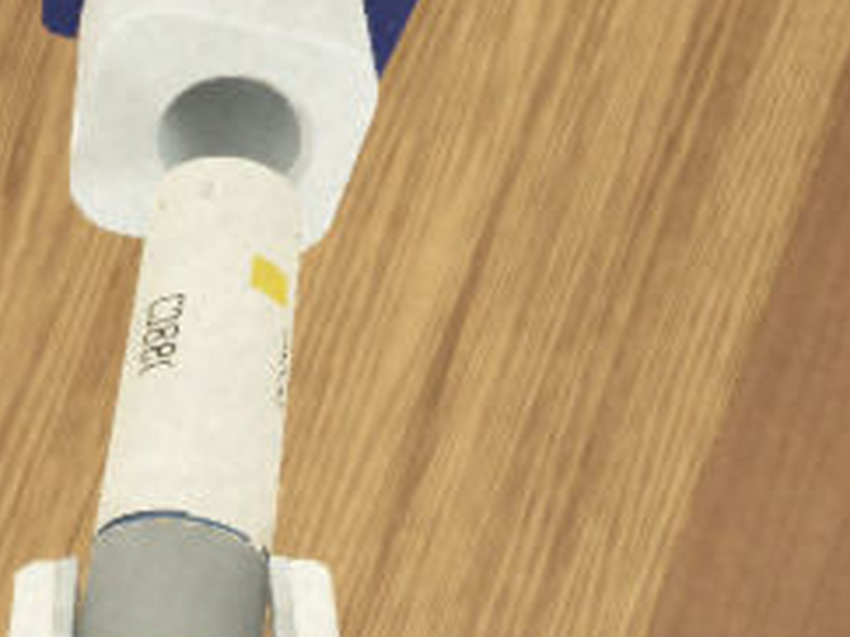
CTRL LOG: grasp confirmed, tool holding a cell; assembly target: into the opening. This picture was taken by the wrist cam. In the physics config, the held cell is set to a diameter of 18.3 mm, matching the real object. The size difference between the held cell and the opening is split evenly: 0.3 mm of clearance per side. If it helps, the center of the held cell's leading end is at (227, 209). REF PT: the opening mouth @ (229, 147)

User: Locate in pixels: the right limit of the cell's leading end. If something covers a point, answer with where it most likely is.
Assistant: (303, 213)

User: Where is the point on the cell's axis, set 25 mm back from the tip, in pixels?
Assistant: (205, 375)

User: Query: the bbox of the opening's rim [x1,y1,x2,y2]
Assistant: [156, 83, 302, 206]

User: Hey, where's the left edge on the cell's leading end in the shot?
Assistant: (152, 206)

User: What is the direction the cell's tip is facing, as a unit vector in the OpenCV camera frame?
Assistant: [0.11, -0.83, 0.54]

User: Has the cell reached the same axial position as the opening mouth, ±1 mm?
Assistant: No

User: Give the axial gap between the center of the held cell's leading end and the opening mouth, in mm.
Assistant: 15.4 mm

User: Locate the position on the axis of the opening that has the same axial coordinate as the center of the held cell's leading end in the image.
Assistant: (233, 221)

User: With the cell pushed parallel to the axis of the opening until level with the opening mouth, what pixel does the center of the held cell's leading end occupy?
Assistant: (223, 135)

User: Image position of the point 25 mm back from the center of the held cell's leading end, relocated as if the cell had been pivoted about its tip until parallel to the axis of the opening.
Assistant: (234, 351)

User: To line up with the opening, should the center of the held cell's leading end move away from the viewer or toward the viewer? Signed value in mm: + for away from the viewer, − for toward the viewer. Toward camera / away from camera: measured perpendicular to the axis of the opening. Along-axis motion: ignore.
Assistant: 1.8

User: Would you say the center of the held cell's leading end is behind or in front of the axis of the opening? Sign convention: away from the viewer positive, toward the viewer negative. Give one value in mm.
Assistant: -1.8

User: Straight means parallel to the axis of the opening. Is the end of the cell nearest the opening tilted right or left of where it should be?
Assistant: right

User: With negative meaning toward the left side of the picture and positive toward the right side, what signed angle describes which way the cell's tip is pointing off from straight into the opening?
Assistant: +7.8°

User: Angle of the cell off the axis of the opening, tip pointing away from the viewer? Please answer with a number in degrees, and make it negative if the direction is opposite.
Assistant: -9.1

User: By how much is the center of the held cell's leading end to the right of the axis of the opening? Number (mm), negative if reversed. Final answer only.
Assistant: -0.6
